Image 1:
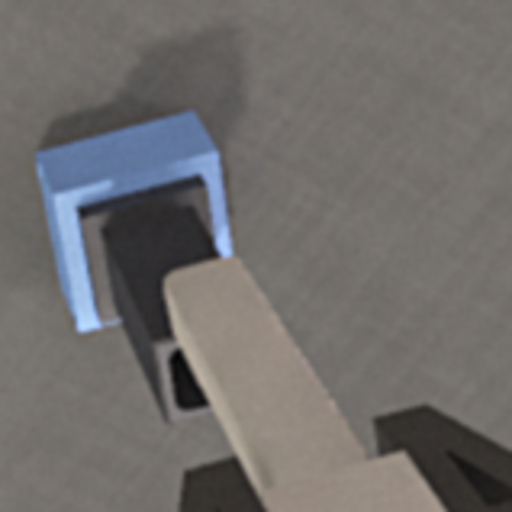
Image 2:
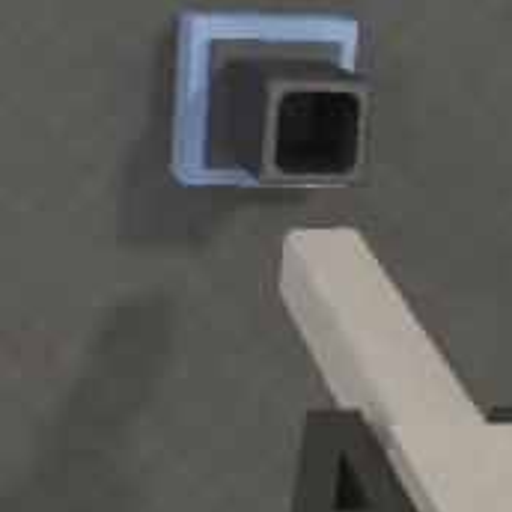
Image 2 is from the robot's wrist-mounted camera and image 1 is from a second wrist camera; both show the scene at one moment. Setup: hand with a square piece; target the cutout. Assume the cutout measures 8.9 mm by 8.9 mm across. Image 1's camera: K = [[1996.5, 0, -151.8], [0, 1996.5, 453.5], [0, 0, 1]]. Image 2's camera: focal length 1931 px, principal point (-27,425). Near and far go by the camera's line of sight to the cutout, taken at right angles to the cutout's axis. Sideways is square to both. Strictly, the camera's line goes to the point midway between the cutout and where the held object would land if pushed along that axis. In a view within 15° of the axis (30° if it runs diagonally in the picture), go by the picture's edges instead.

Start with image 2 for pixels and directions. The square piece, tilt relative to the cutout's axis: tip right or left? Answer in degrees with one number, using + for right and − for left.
-1
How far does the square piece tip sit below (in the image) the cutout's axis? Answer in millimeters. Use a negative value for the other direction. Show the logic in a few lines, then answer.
Tip at (320,265), cutout at (317,133)
Gap along the axis ≈ 5.5 mm
Pushed straight in, it lands at (309,255)
Its miss has a component of 122.7 px down in the image
Scale that way ≈ 9.2 px/mm
Offset = 122.7 / 9.2 = 13.3 mm
=> 13.3
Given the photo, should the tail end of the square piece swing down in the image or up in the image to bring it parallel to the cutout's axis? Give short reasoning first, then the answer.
Tip at (320,265)
50 mm back along its center line: (450,484)
If it were straight, that would be at (446,382)
The difference has a component of 105.4 px down in the image
At about 11.69 px/mm, that's 105.4 / 11.69 = 9.0 mm
Its tail end leans asin(9.0 / 50) = 10° that way, so its tip points up in the image
=> up
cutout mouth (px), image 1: (210,372)
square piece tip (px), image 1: (208,299)
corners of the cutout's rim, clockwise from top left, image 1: (165,350), (245,329), (254,394), (176,415)
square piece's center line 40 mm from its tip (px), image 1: (309,473)
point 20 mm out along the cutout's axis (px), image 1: (264,480)
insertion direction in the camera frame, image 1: [-0.13, -0.58, 0.80]
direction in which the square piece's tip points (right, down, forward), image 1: [-0.06, -0.44, 0.90]
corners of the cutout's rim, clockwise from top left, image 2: (279,90), (361,92), (354,175), (273,173)
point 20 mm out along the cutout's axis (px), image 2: (359,158)
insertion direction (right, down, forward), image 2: [-0.03, -0.27, 0.96]
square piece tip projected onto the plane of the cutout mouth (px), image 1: (193,272)
